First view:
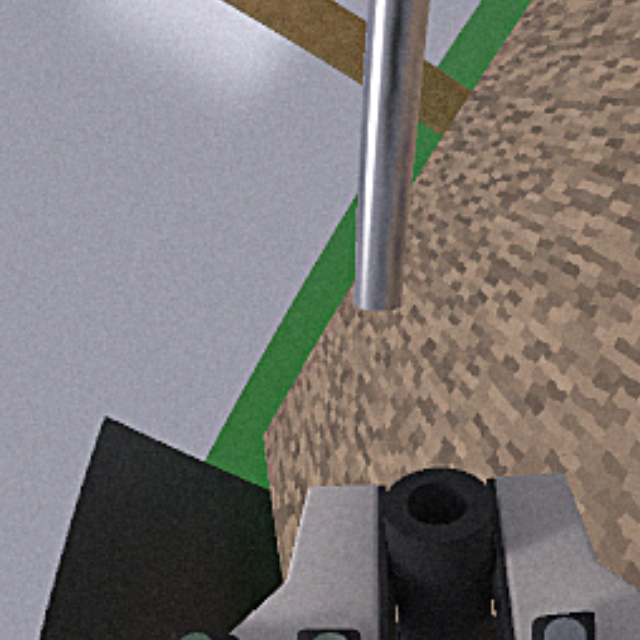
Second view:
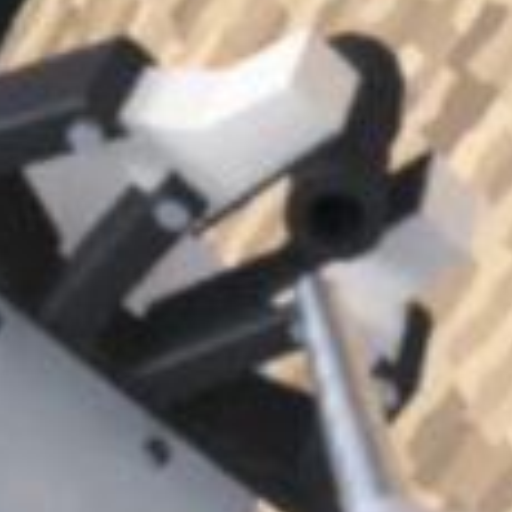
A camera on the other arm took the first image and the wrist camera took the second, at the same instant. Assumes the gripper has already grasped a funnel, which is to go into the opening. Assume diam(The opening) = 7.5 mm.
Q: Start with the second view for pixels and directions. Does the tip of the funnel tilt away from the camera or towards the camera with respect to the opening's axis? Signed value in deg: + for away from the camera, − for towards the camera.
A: 3
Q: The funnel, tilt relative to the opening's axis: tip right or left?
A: Left
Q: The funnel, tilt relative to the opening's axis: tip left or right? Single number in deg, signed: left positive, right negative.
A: 12
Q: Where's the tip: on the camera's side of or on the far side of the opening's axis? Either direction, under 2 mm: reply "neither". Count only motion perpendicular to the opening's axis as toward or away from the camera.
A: Camera's side
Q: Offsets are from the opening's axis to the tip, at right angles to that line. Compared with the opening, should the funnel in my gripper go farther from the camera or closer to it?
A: It should go farther from the camera.
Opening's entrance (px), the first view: (437, 502)
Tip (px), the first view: (377, 303)
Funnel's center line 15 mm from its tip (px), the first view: (386, 158)
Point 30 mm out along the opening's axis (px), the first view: (423, 269)
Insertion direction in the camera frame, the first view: [0.03, 0.86, 0.51]
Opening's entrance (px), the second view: (335, 219)
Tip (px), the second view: (316, 294)
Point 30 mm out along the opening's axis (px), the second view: (321, 372)
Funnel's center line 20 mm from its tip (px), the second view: (350, 411)
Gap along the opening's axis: 24.7 mm
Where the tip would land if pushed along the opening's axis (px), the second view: (329, 175)
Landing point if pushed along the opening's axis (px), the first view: (395, 484)
